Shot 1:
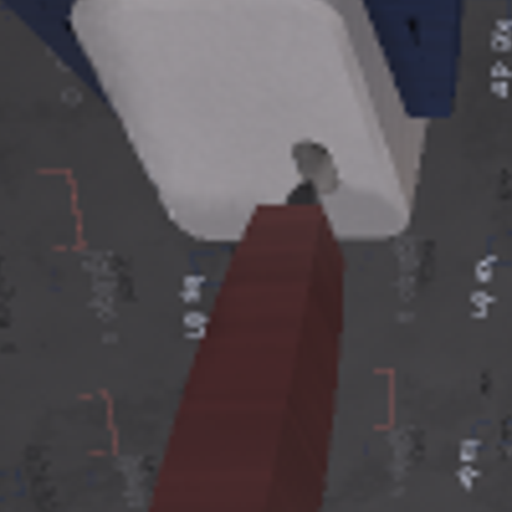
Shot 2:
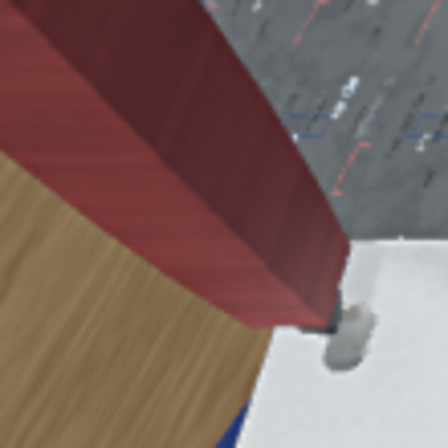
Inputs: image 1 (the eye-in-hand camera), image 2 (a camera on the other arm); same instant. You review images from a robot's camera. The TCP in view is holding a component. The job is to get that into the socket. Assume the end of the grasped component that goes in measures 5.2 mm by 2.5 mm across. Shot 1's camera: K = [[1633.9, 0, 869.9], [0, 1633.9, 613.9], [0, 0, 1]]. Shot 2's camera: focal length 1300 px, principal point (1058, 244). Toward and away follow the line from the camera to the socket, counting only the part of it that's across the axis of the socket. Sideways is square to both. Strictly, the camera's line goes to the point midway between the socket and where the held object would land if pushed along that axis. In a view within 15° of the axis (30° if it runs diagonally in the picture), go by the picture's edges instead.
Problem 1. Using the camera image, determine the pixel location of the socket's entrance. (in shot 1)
(316, 167)
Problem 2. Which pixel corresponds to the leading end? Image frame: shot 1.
(310, 191)
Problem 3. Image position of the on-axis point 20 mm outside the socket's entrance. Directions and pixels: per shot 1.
(277, 342)
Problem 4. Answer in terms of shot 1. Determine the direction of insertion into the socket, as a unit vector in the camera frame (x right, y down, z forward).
[-0.02, -0.86, 0.52]
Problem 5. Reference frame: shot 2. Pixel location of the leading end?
(332, 319)
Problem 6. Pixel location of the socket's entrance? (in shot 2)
(349, 337)
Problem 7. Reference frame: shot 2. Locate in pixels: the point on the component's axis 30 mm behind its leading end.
(92, 61)
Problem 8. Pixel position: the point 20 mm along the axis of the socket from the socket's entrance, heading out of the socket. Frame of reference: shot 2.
(213, 191)
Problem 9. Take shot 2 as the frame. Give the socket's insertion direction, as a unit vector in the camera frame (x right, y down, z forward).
[-0.02, 0.54, 0.84]
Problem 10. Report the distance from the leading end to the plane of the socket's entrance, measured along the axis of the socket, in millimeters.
2.9 mm
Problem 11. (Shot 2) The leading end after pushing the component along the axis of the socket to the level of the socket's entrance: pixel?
(349, 337)
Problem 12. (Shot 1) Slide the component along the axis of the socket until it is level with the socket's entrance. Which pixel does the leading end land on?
(316, 167)
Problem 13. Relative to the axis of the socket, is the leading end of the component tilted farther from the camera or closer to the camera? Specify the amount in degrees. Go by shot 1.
0°
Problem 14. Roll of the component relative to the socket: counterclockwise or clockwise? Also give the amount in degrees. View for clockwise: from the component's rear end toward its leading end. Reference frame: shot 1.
0°
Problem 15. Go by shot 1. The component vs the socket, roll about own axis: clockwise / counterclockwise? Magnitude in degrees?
0°
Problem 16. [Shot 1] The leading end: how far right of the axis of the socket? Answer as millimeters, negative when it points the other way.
0.0
